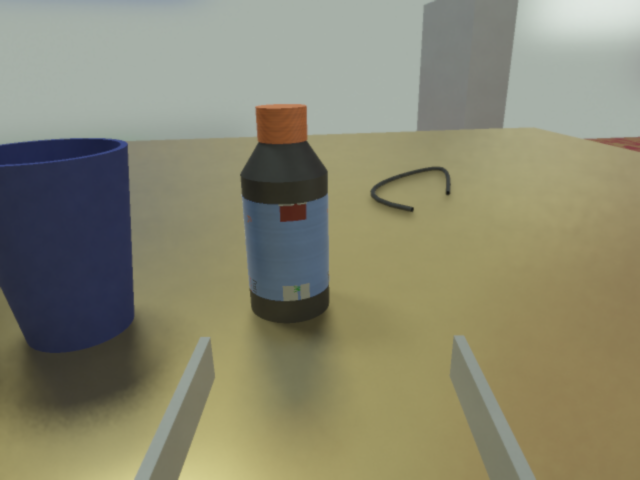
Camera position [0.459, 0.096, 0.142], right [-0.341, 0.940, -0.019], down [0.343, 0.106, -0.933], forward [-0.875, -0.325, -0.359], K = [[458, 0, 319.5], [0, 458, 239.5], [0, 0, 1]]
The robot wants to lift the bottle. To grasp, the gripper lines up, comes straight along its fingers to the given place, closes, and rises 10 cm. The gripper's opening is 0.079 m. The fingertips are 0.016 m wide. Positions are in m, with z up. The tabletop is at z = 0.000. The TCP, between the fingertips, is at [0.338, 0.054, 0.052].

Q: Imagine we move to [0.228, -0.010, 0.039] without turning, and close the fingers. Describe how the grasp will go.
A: It's held firmly, and lifts cleanly.

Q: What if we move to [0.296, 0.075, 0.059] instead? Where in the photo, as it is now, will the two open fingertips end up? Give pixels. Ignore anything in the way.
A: [315, 290] and [517, 288]

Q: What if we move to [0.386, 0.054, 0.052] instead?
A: [105, 467] and [432, 467]

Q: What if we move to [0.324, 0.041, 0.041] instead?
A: [205, 353] and [415, 352]

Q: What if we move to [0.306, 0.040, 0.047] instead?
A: [226, 314] and [420, 313]
